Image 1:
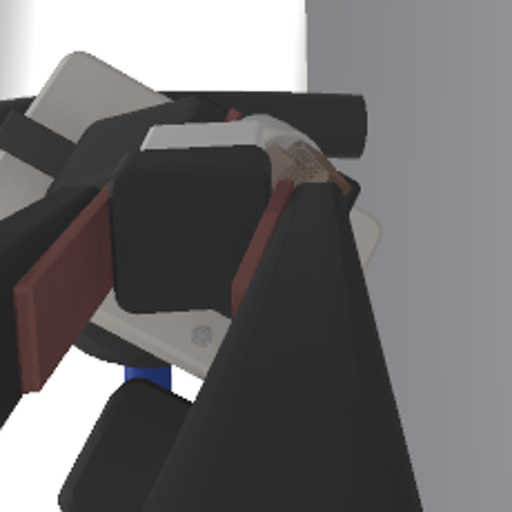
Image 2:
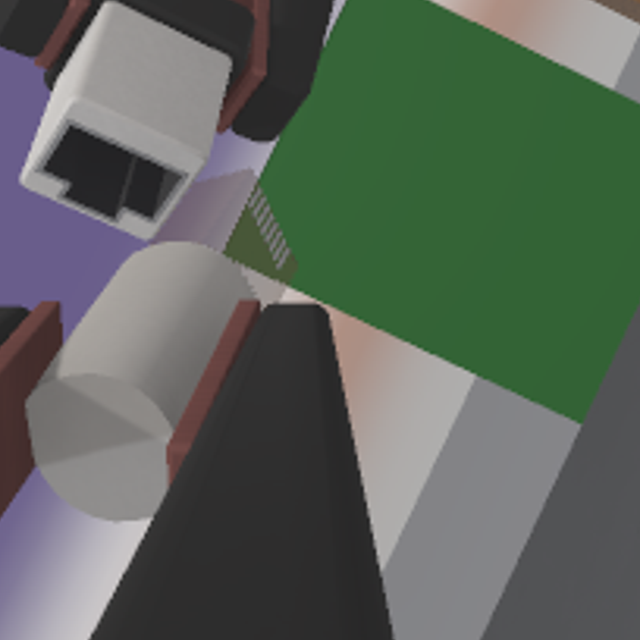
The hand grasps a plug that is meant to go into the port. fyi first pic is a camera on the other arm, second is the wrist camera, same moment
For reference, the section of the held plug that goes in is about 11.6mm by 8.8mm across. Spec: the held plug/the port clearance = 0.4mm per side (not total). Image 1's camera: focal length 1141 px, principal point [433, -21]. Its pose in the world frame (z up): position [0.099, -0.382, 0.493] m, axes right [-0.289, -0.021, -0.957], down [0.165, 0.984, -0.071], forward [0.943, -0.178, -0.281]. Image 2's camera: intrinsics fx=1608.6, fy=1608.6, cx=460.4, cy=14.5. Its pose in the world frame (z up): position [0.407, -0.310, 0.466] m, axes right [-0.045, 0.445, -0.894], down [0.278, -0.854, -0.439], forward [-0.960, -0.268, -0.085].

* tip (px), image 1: [307, 199]
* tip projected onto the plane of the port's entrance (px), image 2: [254, 188]

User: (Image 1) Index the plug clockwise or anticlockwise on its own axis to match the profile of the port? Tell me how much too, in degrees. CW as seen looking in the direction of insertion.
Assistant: 35° anticlockwise
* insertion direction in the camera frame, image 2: [0.04, -0.60, 0.80]
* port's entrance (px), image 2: [112, 172]
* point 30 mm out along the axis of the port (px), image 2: [38, 408]
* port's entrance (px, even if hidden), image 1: [209, 174]
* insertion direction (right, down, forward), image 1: [0.11, 0.14, -0.98]

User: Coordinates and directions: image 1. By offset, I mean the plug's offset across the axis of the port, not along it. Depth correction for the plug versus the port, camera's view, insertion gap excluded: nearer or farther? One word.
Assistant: nearer

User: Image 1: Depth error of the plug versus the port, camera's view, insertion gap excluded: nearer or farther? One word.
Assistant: farther

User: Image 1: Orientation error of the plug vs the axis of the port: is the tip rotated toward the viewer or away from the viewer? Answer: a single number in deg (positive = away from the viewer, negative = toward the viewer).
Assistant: -8

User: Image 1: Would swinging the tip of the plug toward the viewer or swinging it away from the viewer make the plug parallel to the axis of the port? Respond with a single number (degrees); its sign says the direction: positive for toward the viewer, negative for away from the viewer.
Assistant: -8
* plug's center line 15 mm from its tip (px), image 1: [282, 179]
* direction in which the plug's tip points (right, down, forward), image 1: [0.36, 0.03, -0.93]
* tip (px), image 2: [247, 223]
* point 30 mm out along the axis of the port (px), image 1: [224, 116]
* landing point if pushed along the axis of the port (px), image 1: [307, 212]

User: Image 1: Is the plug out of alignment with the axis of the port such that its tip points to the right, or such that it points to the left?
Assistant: right

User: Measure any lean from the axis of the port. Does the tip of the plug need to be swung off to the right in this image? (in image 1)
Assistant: No.
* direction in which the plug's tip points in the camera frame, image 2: [0.20, -0.39, 0.90]

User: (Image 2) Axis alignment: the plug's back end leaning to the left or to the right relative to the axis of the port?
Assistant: left

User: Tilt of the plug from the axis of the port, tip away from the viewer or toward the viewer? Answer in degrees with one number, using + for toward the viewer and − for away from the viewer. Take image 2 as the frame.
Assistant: -10
